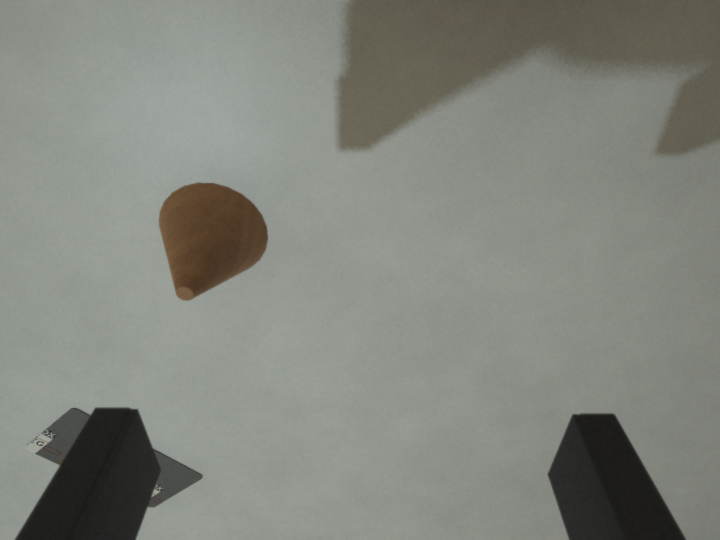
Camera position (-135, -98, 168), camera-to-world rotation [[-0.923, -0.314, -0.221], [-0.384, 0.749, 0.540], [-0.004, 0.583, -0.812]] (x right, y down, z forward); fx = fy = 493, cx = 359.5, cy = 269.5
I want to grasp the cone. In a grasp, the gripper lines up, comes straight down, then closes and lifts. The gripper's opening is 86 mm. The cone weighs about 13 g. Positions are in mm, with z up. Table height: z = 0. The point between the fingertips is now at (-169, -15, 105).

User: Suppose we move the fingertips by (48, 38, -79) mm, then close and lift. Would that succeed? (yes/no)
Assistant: yes
